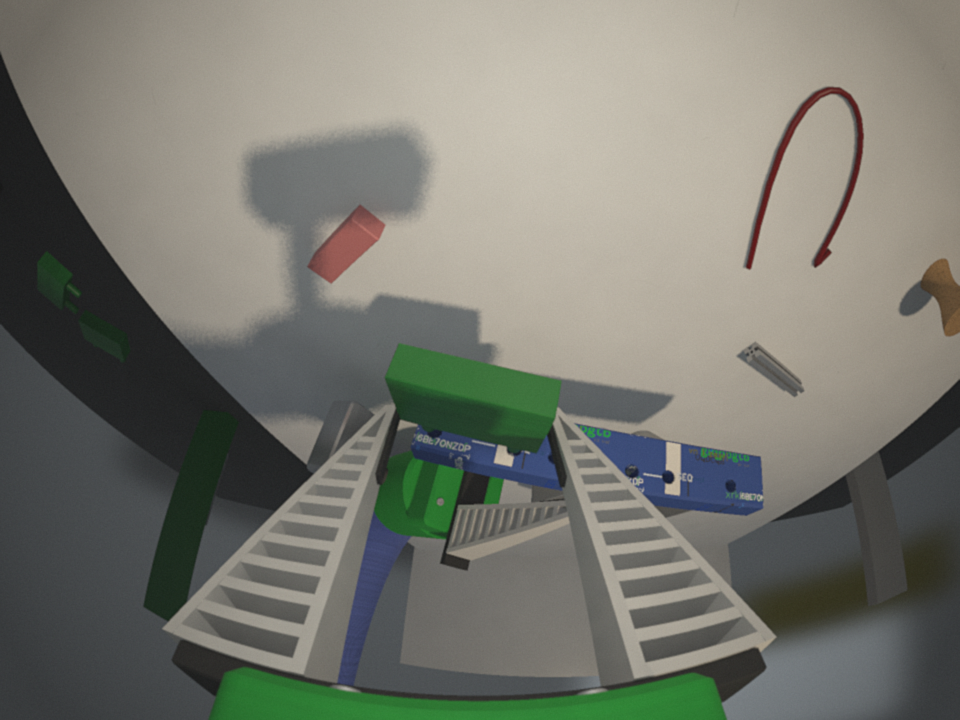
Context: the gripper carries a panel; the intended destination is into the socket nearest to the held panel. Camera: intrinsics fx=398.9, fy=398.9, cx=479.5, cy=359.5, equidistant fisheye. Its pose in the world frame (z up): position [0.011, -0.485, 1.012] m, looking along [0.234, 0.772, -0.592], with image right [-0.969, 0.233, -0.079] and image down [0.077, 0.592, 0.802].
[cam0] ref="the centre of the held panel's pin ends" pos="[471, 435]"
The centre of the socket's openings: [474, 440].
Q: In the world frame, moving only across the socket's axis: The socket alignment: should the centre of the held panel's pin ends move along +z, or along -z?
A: -z
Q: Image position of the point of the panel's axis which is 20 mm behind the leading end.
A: [471, 417]
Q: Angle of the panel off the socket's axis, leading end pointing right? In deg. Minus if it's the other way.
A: 0
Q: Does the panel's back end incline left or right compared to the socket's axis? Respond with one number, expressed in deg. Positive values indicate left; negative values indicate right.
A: 0
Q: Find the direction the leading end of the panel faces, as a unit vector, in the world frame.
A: [0.27, 0.96, -0.10]
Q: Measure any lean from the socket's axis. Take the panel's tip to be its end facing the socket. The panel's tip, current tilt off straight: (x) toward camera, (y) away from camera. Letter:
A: y
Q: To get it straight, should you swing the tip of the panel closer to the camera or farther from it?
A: closer
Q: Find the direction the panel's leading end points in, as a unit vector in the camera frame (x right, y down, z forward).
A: [-0.03, 0.51, 0.86]
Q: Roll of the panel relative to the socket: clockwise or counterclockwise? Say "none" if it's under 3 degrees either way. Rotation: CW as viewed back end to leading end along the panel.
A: none
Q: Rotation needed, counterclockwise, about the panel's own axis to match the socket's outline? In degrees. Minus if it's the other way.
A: 1
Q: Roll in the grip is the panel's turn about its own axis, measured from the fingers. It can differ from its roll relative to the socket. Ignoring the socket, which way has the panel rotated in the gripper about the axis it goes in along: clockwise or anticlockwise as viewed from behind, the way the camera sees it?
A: clockwise
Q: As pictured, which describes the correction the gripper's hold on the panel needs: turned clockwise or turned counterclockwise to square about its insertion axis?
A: It needs to be turned counterclockwise.
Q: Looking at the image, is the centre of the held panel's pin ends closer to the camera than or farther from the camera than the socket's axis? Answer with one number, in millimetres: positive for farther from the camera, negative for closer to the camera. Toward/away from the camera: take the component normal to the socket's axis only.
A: -2.7
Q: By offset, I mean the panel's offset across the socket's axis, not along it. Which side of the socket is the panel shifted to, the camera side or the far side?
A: The camera side, 2.7 mm.
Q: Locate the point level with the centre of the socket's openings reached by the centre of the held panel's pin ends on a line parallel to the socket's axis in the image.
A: [470, 445]
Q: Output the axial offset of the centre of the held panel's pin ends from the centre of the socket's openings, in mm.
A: 11.5
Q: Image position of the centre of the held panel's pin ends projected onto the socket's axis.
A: [474, 430]
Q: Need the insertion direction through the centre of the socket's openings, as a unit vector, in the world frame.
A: [0.27, 0.96, -0.06]
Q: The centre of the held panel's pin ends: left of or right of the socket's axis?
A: Left
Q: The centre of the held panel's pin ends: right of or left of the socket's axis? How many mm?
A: 1.3 mm left
